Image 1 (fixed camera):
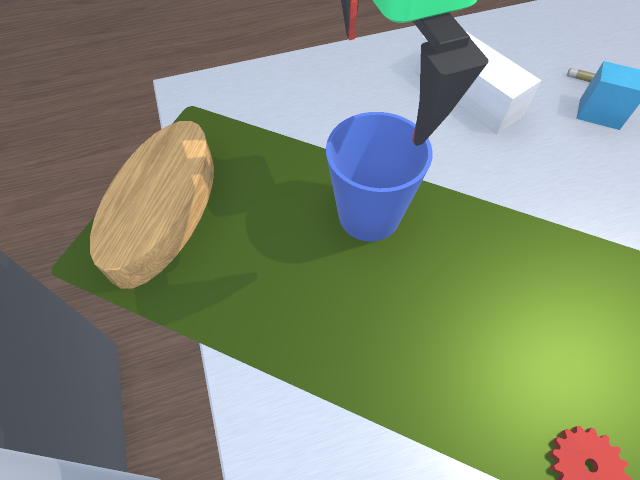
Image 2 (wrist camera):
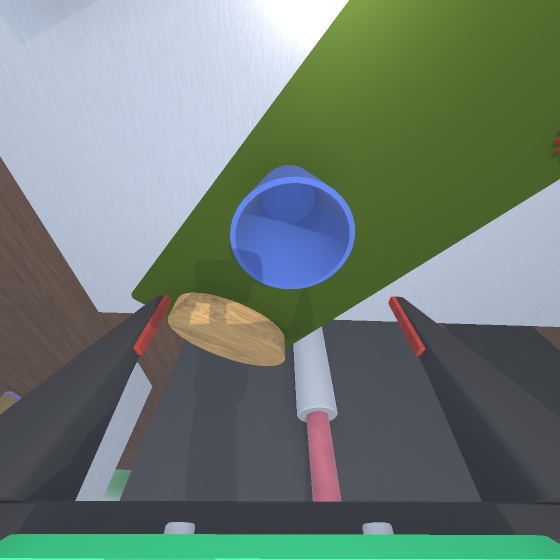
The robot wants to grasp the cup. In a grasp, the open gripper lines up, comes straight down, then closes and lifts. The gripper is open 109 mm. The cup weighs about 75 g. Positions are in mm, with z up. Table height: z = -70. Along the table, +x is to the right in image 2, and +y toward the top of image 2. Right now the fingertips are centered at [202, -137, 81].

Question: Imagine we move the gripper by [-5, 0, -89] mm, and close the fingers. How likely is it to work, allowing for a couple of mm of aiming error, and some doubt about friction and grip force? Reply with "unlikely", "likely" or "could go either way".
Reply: could go either way

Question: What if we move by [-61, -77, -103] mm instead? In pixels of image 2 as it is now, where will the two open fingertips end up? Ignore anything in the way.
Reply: [170, 286] and [273, 286]

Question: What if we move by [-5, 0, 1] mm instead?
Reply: [160, 299] and [380, 300]

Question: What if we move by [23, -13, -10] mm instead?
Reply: [223, 304] and [415, 305]

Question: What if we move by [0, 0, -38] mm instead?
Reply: [193, 257] and [366, 257]
